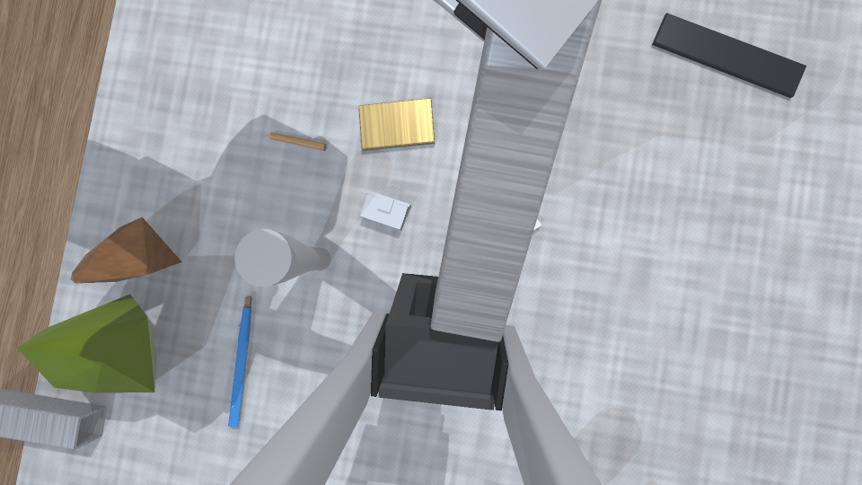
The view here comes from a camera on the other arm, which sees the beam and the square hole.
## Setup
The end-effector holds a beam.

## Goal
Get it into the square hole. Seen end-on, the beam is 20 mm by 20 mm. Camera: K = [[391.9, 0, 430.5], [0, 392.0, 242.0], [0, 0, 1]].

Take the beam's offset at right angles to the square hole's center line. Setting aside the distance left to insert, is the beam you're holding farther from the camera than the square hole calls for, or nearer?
Nearer
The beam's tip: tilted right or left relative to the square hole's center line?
Left
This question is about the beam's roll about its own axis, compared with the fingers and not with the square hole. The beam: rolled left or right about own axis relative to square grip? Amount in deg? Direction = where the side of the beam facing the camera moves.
0 deg
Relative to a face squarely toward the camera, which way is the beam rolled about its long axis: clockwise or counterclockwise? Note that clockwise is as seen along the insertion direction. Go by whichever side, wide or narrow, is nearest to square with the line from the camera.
Counterclockwise
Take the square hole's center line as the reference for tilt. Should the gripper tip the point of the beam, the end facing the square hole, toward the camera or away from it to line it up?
Toward the camera
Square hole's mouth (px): (444, 300)
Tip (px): (466, 314)
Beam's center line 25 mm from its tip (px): (484, 239)
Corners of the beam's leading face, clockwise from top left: (435, 291), (496, 302), (501, 342), (430, 329)
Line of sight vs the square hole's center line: 59 deg
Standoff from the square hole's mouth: 1.3 mm
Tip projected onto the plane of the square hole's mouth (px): (465, 318)
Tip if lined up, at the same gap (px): (445, 297)
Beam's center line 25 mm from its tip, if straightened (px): (475, 237)
